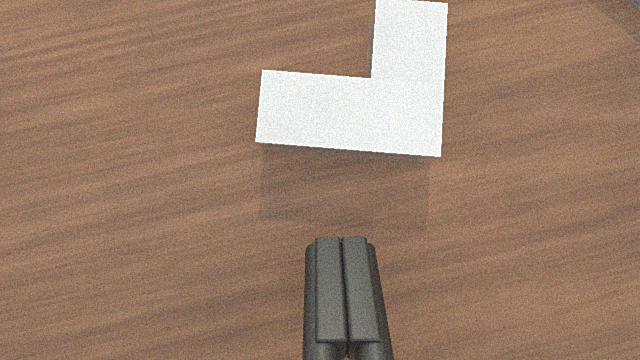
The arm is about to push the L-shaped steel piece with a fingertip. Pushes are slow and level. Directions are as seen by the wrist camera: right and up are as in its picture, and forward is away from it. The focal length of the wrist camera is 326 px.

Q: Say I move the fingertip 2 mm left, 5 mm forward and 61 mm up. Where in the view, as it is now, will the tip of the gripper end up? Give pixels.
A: [335, 101]

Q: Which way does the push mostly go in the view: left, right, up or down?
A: up

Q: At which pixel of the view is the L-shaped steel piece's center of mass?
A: [366, 97]

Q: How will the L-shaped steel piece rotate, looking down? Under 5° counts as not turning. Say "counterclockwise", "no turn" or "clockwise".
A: clockwise
